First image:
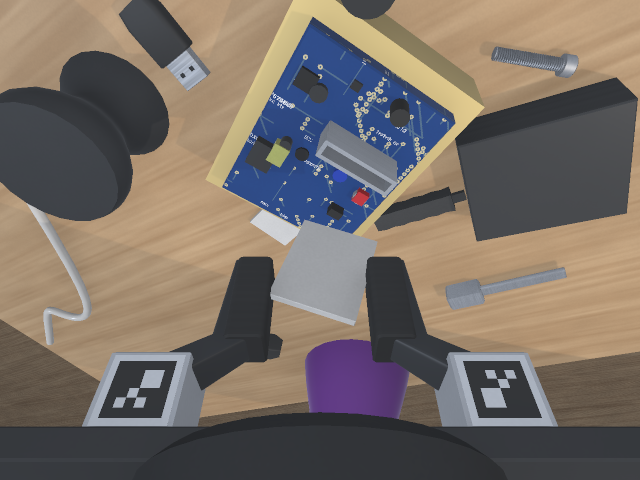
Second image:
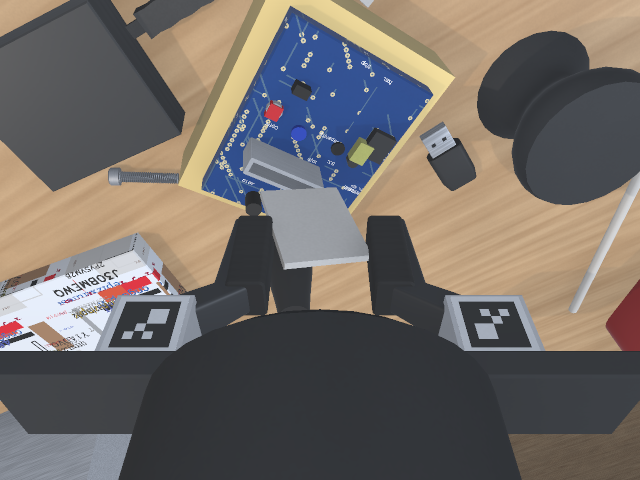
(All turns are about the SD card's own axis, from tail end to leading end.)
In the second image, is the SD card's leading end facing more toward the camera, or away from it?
away

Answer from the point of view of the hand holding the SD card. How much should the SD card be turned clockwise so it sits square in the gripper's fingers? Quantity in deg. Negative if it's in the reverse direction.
-8

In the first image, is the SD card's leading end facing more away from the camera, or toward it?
away
